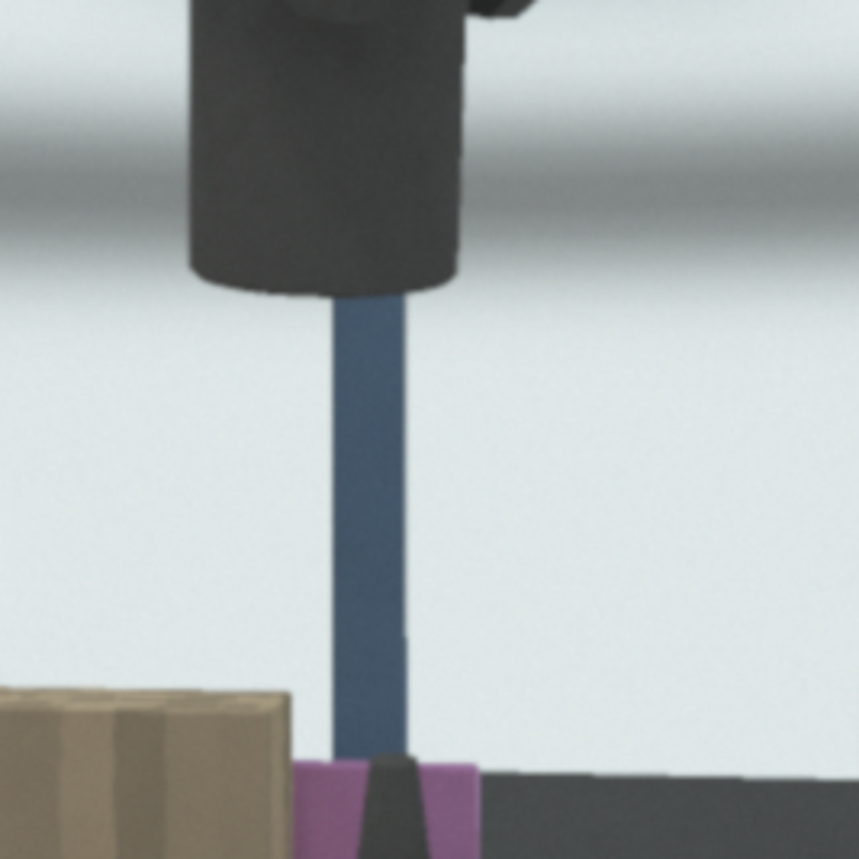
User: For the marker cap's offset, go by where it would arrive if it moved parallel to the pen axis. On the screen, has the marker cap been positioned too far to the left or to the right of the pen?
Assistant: It has been positioned too far to the left.
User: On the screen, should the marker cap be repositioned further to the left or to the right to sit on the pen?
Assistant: It should be repositioned further to the right.
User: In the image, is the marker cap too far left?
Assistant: Yes
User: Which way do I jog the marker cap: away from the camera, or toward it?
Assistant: away
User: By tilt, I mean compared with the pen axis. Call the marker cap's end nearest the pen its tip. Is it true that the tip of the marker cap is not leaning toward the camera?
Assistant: Yes
